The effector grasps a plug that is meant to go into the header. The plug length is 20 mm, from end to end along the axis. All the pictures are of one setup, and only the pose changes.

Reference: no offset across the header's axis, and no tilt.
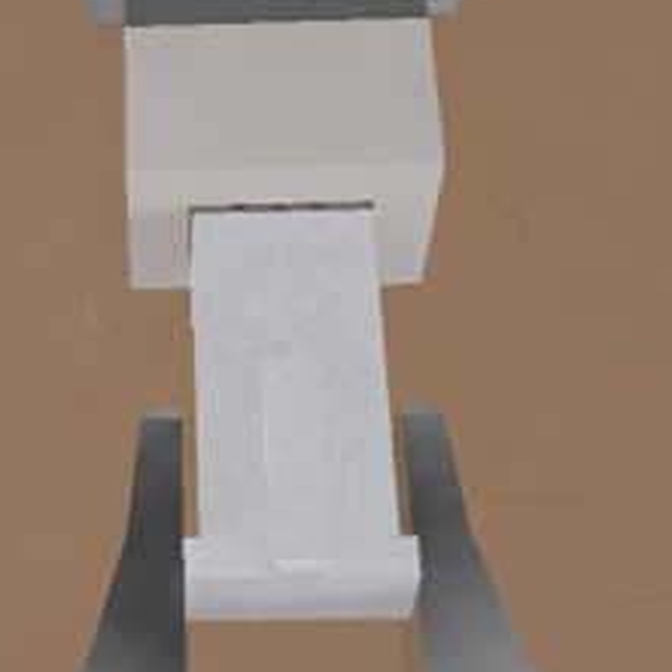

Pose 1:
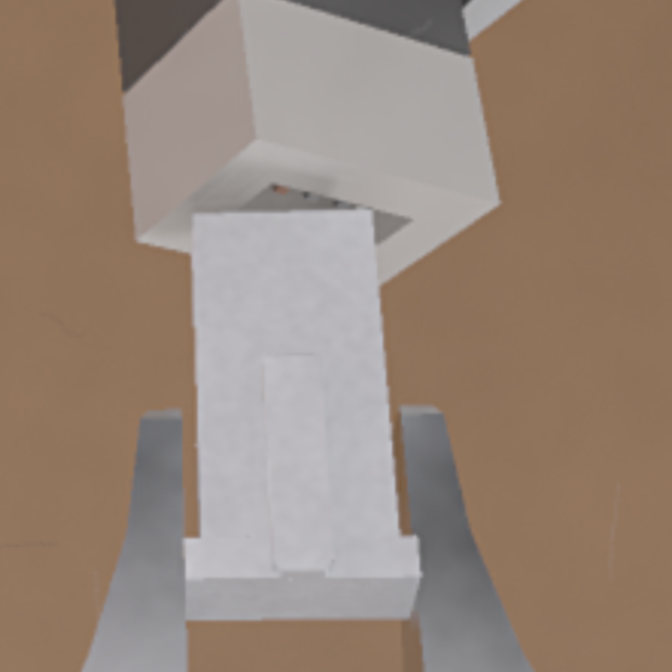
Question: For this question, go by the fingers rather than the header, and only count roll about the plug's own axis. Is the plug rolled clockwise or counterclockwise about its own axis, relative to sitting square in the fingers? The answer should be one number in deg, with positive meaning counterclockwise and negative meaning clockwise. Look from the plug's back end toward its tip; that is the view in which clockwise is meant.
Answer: 0.0
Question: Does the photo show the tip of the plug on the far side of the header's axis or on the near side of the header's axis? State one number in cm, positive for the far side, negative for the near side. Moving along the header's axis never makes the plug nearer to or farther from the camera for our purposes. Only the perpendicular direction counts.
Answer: -0.18
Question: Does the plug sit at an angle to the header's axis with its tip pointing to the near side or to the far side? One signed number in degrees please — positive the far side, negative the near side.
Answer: 5.1
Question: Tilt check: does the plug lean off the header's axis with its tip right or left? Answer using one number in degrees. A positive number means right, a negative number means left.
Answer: 3.5
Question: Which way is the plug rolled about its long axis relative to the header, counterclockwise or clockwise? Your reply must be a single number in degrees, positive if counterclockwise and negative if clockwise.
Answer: 33.1
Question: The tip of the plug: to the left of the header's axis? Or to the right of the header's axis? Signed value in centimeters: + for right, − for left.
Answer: -0.20
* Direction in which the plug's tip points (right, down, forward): [0.02, -0.86, 0.50]

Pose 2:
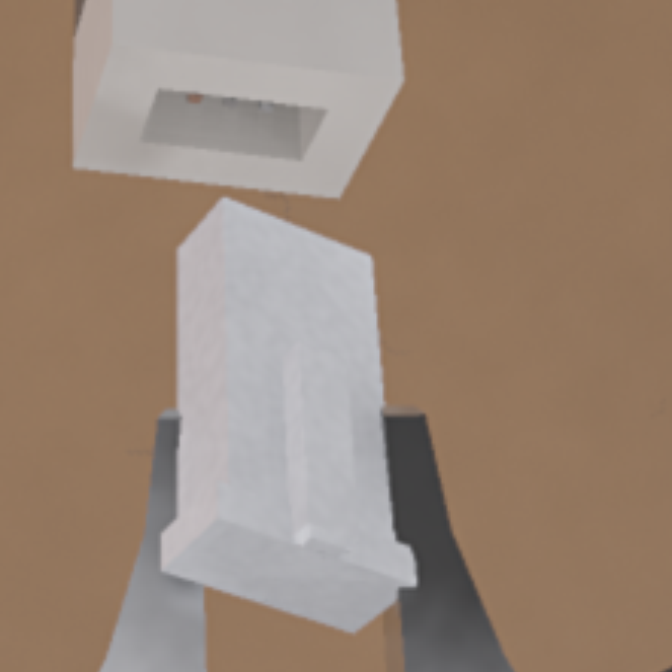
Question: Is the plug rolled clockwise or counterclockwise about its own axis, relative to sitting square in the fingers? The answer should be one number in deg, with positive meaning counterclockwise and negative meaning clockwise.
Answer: -30.6
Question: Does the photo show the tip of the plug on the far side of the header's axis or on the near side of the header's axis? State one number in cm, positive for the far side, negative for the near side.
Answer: 0.09
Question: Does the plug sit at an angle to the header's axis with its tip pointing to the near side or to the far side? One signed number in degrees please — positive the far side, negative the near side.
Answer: 9.3
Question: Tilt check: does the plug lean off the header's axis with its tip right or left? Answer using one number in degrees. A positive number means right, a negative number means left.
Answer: 0.5
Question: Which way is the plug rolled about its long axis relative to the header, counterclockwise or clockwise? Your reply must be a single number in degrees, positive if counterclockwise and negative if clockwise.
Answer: -16.9
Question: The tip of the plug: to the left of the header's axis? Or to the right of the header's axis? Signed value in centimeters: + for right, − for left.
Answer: 0.19
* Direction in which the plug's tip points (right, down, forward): [0.05, -0.77, 0.63]

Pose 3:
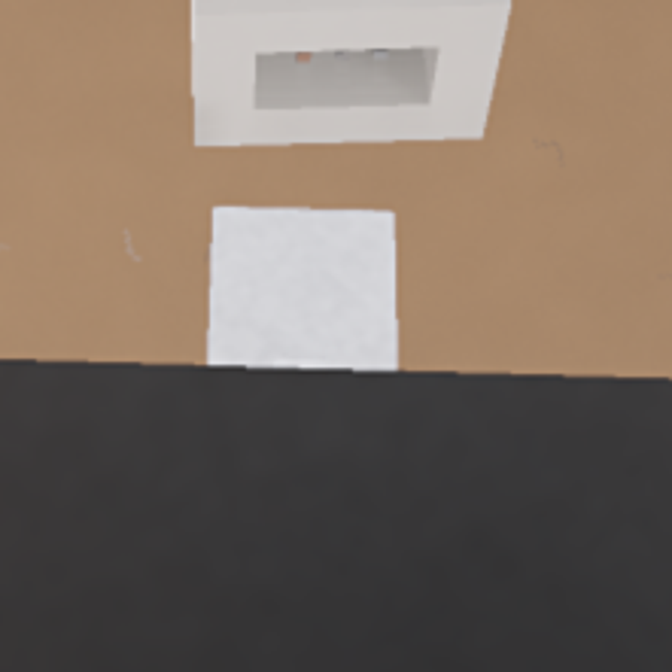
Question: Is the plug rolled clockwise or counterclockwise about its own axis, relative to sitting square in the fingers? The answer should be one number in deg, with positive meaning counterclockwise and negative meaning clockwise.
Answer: 0.0
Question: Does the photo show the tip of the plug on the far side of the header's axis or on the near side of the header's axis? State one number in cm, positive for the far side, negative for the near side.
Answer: 0.23
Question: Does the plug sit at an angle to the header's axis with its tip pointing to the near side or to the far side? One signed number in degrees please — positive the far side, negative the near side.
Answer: -1.4
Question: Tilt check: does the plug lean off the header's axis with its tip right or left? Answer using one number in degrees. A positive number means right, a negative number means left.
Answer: 3.4
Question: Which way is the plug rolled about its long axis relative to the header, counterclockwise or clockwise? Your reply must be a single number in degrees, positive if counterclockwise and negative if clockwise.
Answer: -0.4
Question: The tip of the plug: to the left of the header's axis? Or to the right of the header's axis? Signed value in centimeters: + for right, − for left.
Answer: -0.28
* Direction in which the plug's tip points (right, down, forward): [0.08, -0.88, 0.47]

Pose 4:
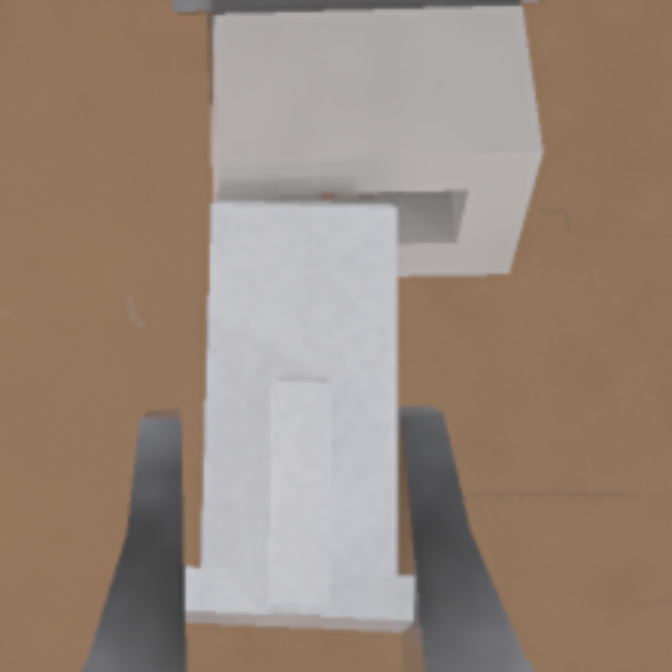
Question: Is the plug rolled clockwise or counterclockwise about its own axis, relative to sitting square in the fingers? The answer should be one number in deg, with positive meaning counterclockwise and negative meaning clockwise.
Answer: 0.4
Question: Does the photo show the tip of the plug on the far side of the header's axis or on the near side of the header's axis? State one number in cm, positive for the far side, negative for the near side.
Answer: -0.22
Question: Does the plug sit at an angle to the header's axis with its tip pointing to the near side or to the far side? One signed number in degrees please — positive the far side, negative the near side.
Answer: -15.0
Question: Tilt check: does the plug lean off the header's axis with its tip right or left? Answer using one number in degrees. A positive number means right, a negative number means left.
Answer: 4.5
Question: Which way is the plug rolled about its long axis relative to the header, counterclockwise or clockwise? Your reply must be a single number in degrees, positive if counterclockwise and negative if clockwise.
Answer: 0.0
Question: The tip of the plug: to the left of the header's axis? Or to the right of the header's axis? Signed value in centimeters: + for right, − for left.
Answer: -0.34
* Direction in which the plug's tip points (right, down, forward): [0.05, -0.97, 0.25]

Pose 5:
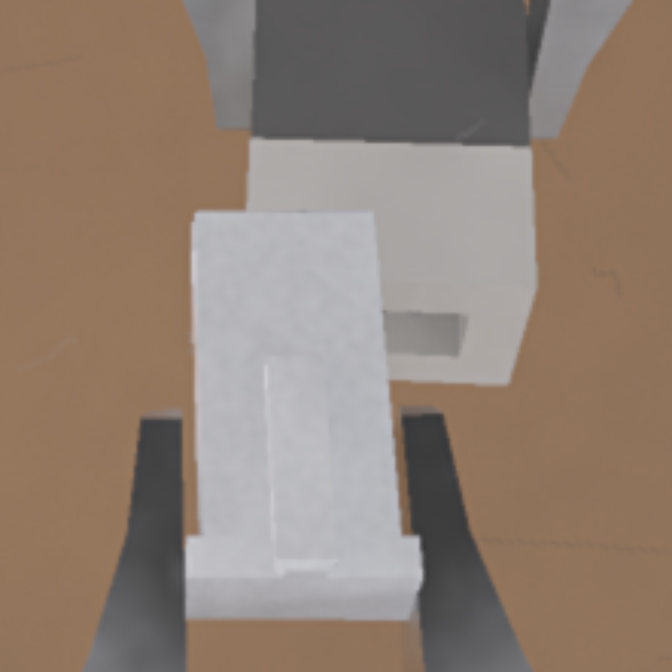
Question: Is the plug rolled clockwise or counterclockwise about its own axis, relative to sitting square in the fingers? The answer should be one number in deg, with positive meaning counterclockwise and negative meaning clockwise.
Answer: -1.6
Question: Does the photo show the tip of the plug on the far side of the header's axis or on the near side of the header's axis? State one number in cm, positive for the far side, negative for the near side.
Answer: -1.10
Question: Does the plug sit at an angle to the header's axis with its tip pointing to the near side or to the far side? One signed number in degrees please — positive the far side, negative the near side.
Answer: 0.4
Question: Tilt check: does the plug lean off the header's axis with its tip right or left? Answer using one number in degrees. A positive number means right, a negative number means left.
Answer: -4.4
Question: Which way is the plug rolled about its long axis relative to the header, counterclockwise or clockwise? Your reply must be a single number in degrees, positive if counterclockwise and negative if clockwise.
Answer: -2.1
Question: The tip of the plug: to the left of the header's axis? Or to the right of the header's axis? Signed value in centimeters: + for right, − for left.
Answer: -0.54
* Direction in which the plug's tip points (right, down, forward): [0.02, -0.86, 0.50]
